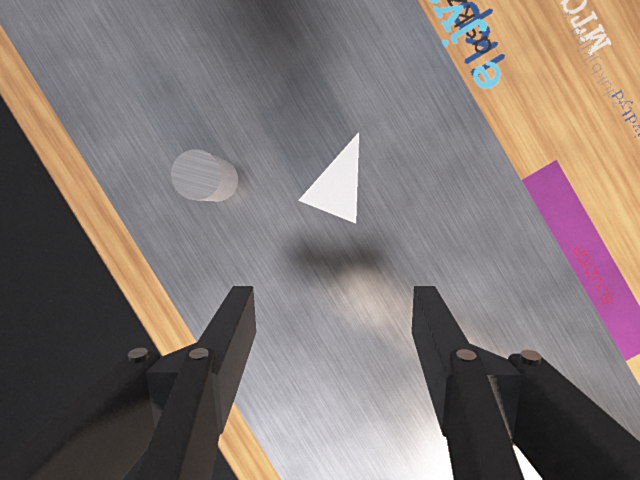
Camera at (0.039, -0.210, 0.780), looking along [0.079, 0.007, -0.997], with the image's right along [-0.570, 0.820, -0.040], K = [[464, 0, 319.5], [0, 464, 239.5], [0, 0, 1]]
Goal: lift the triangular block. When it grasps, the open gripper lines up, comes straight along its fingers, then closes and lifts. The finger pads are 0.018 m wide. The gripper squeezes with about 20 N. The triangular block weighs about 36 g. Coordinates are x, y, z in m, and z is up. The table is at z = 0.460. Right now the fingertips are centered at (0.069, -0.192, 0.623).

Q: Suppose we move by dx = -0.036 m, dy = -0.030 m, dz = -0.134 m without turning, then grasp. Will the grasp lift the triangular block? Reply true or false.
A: true
